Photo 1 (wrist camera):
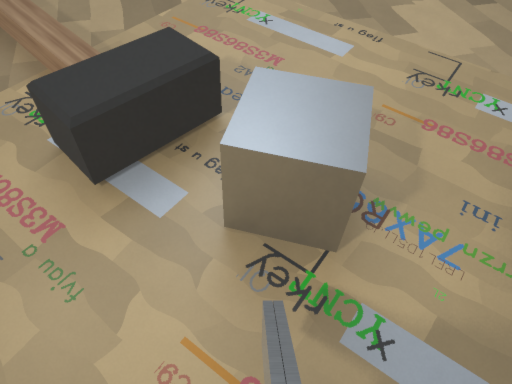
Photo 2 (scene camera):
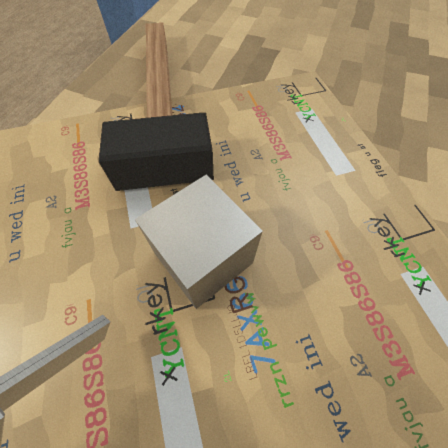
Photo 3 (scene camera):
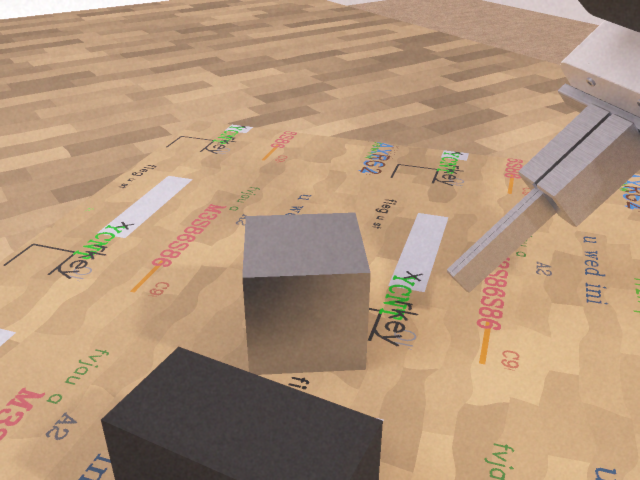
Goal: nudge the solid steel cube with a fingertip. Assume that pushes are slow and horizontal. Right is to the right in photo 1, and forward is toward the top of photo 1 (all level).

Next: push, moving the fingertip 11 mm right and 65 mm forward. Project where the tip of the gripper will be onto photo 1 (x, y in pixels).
[292, 180]

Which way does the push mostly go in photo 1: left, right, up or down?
up

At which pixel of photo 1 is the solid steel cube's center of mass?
[295, 159]

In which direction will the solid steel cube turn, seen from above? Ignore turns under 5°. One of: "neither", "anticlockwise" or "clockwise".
neither
